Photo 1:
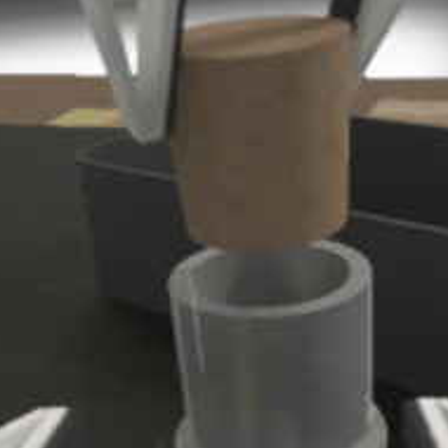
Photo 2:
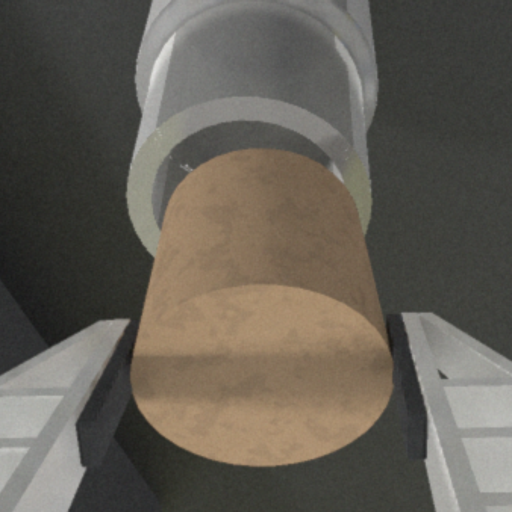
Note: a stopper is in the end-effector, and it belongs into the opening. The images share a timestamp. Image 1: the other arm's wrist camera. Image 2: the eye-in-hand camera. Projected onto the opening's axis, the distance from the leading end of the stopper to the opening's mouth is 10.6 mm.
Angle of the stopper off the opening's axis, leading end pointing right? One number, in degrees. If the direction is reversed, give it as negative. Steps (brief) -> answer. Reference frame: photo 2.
Leading end at (262, 232)
20 mm back along its center line: (263, 339)
If it were straight, that would be at (257, 339)
The difference has a component of 5.5 px right
At about 8.75 px/mm, that's 5.5 / 8.75 = 0.6 mm
Its tail end leans asin(0.6 / 20) = 2° that way, so its leading end points left
So: -2
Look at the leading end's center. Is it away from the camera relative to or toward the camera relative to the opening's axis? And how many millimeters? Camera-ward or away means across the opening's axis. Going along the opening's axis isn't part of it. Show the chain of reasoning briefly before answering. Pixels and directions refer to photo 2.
Photo 2: leading end at (262, 232), opening at (249, 206)
Photo 1: leading end at (267, 220), opening at (270, 273)
Let g be the gap along the axis, d the offset away from photo 2's camera, and s the offset to the right in photo 2
s ≈ 1.9 mm
In photo 2 it looks 3.2 mm out along the axis: 0.59 g + 0.81 d - 0.01 s = 3.2
In photo 1 it looks 8.2 mm out along the axis: 0.92 g + 0.34 d - 0.18 s = 8.2
Solving: g = 10.7 mm, d = -3.8 mm
So: Toward, 3.8 mm
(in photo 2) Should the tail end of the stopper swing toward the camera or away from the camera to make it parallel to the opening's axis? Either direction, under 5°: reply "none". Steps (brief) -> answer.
If it were straight, the stopper would be seen about 37° from end-on
It's seen about 37° from end-on
Its tail end leans 37 - 37 = 0°
So: none
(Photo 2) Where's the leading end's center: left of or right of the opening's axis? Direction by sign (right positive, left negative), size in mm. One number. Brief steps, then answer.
Leading end at (262, 232), opening at (249, 206)
Gap along the axis ≈ 10.6 mm
Pushed straight in, it lands at (264, 185)
Its miss has a component of 13.7 px right
Scale that way ≈ 7.2 px/mm
Offset = 13.7 / 7.2 = 1.9 mm
So: +1.9
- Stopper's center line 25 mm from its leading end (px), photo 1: (251, 51)
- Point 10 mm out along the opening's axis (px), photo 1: (266, 215)
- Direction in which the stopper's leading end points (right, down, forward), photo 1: [0.08, 0.82, 0.57]
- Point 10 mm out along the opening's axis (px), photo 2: (246, 251)
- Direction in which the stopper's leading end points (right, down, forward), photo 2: [-0.04, -0.71, 0.70]
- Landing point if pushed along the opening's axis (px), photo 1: (271, 283)
